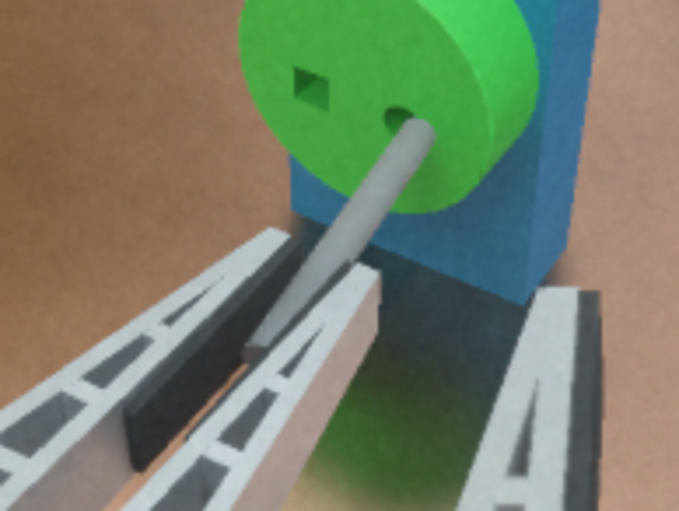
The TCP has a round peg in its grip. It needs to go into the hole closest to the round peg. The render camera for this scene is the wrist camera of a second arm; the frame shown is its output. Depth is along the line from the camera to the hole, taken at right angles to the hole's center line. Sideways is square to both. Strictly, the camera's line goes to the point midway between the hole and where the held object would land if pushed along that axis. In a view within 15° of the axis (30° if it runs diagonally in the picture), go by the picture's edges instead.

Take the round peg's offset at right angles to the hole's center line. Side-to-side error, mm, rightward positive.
2.9 mm

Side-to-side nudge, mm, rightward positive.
-2.9 mm

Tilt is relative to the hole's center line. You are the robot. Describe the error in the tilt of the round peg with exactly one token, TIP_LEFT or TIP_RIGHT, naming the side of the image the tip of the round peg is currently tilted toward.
TIP_LEFT

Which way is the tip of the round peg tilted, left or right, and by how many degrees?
Left, 5.8 degrees
